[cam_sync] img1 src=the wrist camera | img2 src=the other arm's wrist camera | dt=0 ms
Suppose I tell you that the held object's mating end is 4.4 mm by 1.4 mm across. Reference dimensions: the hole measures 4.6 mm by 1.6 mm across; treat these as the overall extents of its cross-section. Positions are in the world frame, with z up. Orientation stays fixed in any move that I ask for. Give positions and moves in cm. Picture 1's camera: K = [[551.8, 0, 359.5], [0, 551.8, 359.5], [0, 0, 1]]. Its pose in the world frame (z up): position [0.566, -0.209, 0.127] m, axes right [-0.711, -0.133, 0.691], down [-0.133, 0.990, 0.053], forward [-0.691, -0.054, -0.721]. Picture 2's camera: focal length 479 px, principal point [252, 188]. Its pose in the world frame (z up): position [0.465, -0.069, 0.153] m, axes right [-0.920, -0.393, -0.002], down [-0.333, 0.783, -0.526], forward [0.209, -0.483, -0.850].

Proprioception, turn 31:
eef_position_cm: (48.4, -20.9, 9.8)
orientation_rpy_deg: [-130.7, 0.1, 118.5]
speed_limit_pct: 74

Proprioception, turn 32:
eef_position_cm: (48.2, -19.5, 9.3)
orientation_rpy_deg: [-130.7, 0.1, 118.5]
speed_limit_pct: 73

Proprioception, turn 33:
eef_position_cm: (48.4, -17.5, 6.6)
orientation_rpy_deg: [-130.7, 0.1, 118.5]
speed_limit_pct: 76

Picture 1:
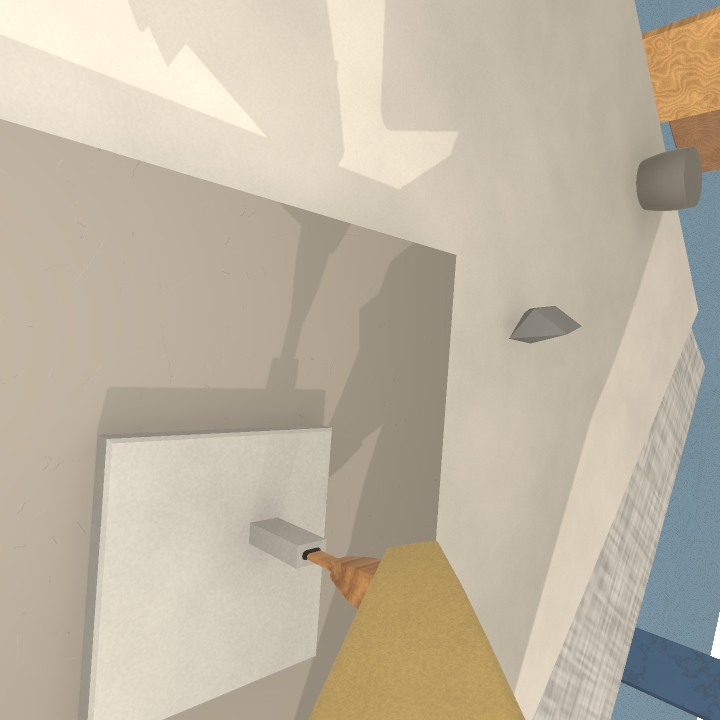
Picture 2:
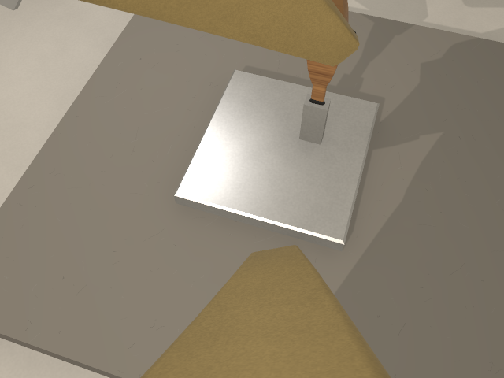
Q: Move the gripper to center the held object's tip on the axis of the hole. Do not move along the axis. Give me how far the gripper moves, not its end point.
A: (0.0, 0.0, 0.0)
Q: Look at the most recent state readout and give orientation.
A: [-130.7, 0.1, 118.5]
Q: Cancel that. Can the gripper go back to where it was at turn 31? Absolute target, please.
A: (48.4, -20.9, 9.8)
